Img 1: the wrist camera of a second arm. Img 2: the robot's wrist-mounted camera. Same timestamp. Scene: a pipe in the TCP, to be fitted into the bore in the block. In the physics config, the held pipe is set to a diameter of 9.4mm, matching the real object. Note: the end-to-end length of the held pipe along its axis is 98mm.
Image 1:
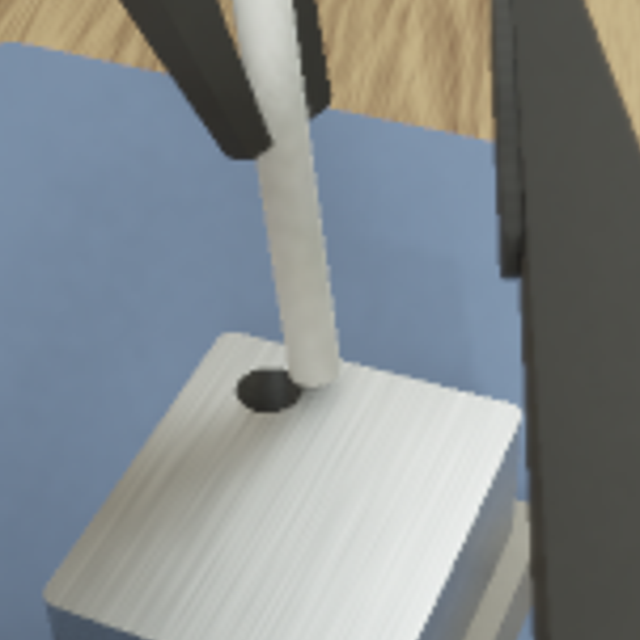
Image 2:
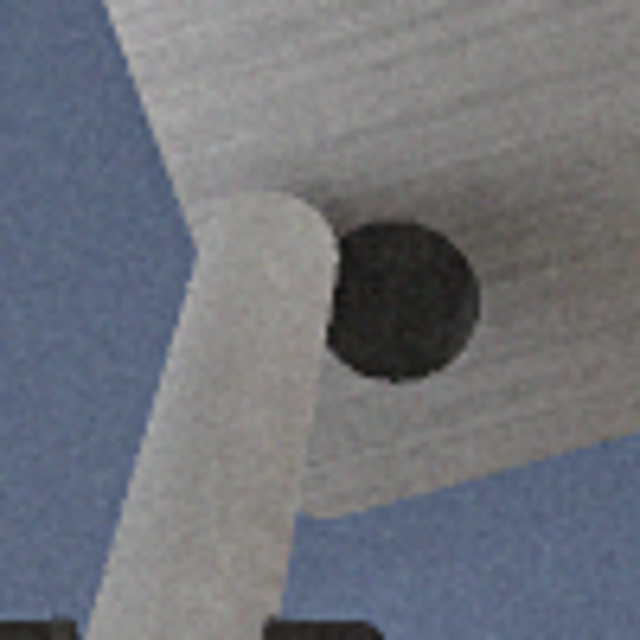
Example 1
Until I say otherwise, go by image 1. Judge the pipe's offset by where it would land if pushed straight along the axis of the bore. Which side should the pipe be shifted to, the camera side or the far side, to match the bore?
The camera side, 3.9 mm.
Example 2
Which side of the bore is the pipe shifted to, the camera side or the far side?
The far side, 3.9 mm.
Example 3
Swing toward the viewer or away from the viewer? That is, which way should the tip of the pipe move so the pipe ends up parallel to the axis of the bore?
away
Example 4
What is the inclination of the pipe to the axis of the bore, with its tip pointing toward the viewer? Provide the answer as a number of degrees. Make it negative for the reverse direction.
+5.4
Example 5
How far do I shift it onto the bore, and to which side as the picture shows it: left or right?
8.5 mm to the left
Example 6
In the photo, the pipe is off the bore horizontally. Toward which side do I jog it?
The left side
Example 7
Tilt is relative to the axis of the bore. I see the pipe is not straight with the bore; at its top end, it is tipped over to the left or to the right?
It is tipped to the left.
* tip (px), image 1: [315, 370]
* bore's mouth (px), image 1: [268, 390]
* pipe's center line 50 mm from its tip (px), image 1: [280, 133]
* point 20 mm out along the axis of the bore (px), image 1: [263, 306]
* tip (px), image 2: [270, 254]
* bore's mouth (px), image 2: [395, 302]
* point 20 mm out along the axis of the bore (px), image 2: [383, 400]
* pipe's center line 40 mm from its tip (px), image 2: [201, 552]
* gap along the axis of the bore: 0.7 mm
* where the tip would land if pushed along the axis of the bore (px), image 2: [271, 251]
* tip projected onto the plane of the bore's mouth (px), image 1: [315, 373]
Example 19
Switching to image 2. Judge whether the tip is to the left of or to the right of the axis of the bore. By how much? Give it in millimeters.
left, 9.1 mm
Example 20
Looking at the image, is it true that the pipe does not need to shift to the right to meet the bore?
No
